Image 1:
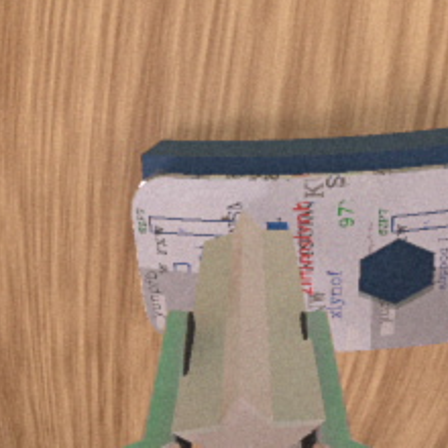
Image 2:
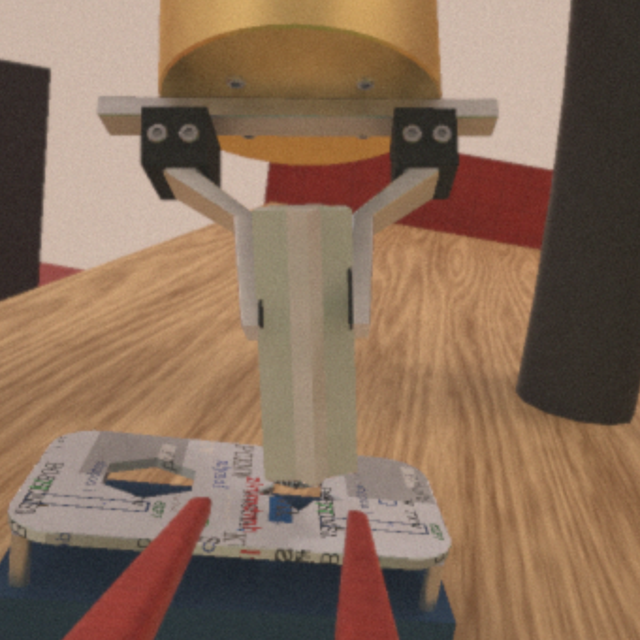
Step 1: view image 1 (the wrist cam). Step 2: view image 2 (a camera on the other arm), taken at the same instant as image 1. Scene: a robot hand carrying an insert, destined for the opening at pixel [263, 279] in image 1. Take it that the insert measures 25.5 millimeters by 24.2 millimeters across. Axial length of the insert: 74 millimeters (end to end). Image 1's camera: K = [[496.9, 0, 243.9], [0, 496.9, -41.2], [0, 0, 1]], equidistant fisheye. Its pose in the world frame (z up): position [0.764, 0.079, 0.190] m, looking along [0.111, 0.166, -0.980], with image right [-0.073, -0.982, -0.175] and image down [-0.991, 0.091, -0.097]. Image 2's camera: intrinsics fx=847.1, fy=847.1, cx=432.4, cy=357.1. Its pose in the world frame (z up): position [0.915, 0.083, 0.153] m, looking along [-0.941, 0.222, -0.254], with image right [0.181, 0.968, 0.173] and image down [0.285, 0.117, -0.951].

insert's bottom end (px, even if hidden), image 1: (249, 247)
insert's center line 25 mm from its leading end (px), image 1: (250, 295)
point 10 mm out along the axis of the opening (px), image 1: (259, 295)
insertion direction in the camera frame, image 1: [0.17, 0.10, 0.98]
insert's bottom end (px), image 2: (310, 472)
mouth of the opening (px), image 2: (298, 489)
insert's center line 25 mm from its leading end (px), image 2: (306, 386)
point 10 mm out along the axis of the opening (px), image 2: (302, 459)
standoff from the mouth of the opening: 15.0 mm
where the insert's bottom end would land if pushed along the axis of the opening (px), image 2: (302, 521)
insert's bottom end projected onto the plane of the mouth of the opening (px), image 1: (257, 226)

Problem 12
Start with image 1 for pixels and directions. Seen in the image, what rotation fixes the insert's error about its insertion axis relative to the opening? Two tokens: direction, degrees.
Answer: clockwise 5

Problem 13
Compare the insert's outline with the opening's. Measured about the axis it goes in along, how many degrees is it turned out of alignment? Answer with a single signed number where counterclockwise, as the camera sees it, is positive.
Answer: +5 degrees

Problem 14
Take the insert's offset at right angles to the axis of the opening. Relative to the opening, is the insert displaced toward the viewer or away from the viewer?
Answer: Toward the viewer

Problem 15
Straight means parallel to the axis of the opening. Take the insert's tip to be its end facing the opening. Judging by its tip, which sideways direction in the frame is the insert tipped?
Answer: Left

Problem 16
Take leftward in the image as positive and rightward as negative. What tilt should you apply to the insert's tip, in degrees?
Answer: -10°
